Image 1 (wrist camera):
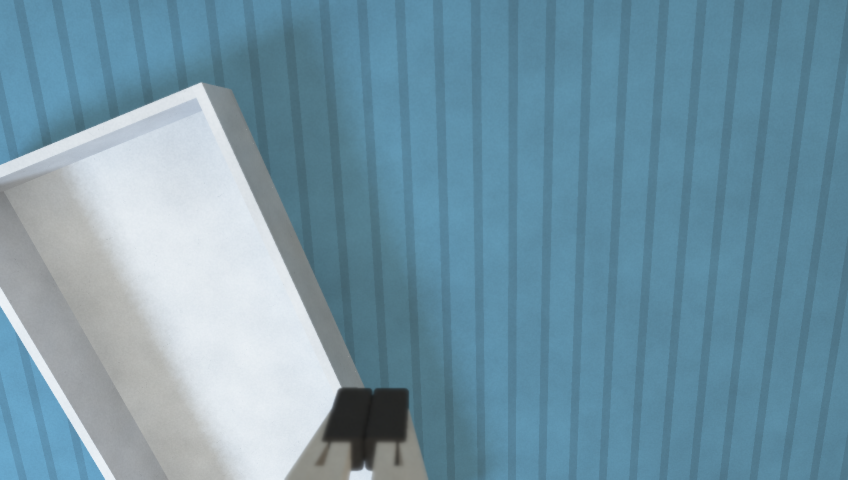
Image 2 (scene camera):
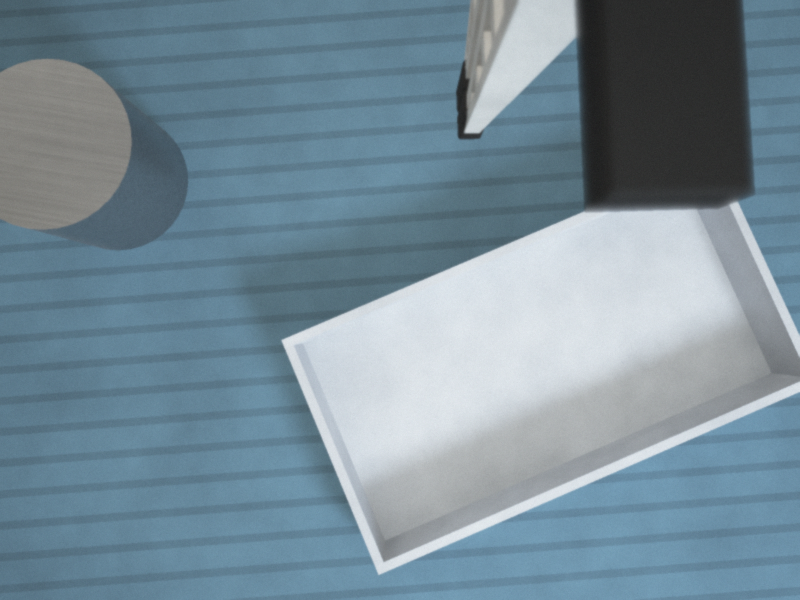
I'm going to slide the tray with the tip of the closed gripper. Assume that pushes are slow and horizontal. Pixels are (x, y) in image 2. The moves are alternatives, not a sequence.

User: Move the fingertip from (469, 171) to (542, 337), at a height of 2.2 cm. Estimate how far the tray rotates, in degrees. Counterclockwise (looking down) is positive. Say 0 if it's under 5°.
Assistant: 0

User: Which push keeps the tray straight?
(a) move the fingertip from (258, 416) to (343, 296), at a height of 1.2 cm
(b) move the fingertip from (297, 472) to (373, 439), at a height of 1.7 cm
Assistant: (b)

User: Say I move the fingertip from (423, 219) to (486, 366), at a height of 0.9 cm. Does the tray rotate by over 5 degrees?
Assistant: Yes

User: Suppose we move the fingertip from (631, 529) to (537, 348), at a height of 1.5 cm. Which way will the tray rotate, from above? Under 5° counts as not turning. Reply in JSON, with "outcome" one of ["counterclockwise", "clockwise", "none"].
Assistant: {"outcome": "none"}

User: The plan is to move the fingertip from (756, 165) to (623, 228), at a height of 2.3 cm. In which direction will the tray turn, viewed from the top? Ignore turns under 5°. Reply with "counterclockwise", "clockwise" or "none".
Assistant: counterclockwise

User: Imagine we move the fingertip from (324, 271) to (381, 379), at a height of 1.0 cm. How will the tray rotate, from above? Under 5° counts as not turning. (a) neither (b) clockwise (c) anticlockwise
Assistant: c
